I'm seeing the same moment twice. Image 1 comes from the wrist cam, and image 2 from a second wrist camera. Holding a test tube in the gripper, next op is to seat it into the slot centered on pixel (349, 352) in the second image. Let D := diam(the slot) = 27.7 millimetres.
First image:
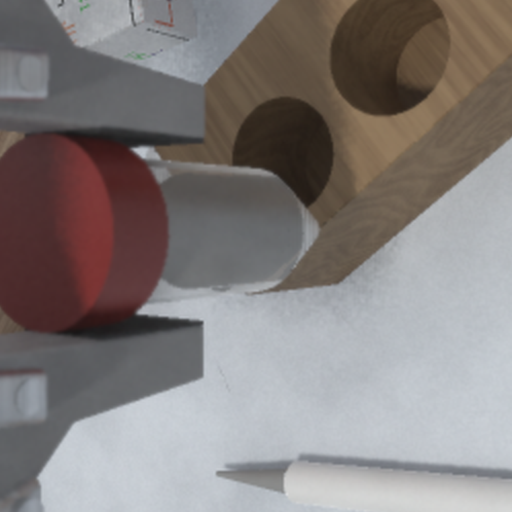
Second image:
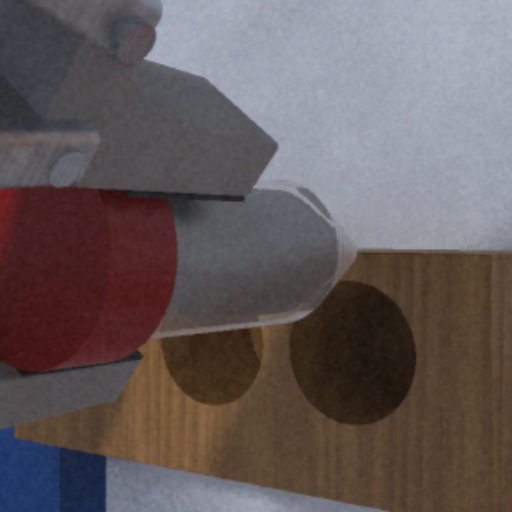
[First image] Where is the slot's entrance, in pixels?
(280, 156)
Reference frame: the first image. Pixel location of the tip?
(307, 229)
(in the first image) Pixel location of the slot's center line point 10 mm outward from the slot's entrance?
(256, 154)
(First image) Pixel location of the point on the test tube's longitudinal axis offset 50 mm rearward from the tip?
(158, 231)
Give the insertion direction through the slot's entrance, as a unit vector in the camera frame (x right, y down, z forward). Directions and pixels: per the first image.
[0.62, 0.00, 0.79]
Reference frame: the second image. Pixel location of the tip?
(342, 250)
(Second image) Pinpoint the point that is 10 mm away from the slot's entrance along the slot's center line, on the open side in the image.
(322, 357)
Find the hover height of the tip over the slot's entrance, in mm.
6.2 mm
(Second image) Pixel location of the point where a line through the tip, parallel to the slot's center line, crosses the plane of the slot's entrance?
(359, 250)
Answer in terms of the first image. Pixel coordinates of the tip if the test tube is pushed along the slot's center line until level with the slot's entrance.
(321, 229)
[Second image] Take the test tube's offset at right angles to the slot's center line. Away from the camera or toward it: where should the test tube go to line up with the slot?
Away from it
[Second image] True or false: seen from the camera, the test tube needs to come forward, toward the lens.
False
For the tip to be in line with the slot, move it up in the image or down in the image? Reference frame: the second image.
Down
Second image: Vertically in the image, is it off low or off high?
High
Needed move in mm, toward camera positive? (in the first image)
-11.7 mm
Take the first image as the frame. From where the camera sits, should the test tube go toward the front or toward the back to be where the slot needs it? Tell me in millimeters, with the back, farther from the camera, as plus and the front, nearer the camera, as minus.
+11.7 mm
